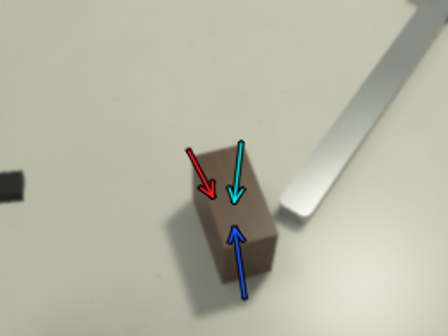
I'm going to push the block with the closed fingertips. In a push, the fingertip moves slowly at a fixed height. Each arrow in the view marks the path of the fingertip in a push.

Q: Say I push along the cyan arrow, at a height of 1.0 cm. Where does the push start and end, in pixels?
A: From (241, 142) to (234, 201)

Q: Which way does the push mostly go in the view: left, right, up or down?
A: down

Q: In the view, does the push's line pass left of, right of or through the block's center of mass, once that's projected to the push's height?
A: Through it

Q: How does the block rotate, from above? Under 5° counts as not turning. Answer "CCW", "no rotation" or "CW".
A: no rotation
